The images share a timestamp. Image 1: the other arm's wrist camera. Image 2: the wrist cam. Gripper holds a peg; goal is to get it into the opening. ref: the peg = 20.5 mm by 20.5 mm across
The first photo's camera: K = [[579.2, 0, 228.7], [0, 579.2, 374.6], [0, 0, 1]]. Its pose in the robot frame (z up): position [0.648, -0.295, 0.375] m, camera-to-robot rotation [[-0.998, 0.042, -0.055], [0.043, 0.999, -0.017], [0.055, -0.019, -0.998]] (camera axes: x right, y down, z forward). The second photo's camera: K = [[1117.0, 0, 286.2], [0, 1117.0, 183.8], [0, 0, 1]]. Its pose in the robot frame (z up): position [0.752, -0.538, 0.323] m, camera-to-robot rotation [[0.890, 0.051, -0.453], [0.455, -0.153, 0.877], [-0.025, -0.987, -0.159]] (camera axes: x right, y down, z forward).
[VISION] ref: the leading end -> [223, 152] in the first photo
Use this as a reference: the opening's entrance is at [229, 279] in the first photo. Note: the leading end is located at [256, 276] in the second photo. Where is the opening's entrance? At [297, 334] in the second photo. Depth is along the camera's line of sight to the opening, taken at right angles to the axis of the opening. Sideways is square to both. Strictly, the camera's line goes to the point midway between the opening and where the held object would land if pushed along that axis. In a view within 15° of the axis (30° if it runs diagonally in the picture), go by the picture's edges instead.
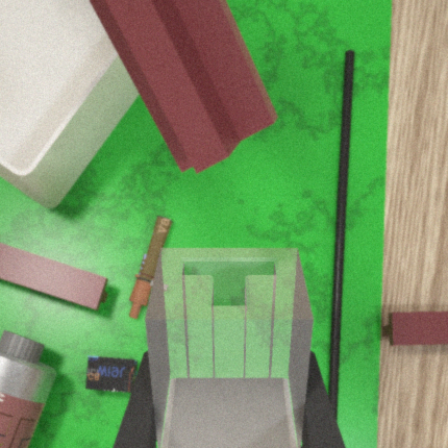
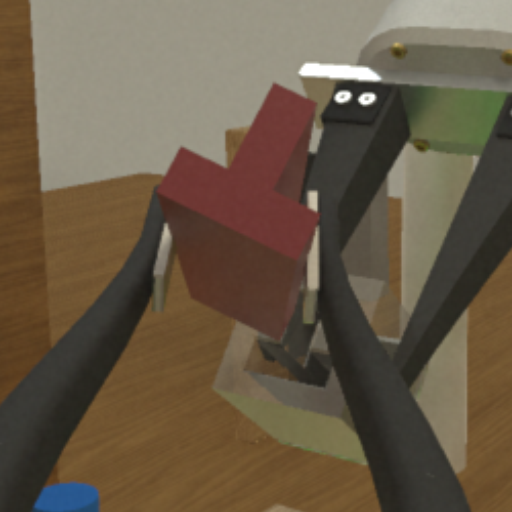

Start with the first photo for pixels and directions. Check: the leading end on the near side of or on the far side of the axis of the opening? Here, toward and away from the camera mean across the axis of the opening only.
near side

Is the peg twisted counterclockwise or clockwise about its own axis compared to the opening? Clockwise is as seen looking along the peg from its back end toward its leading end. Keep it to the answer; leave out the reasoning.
clockwise

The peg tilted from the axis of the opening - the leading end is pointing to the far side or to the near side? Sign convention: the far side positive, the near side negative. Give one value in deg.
-9

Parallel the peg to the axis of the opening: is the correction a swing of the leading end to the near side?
no

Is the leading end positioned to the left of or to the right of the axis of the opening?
left

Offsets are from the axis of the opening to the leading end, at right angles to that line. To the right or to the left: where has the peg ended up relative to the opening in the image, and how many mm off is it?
To the left, 1.1 mm

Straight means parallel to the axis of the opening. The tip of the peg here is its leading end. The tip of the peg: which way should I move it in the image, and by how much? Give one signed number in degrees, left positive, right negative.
28°
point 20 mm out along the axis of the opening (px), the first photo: [229, 189]
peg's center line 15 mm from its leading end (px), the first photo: [183, 72]
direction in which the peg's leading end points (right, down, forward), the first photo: [0.46, 0.78, 0.41]
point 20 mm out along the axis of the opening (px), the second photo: [263, 299]
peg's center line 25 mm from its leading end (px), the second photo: [257, 253]
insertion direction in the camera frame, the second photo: [0.37, 0.49, 0.79]
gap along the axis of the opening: 27.7 mm
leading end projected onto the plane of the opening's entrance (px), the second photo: [304, 327]
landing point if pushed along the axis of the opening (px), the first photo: [224, 284]
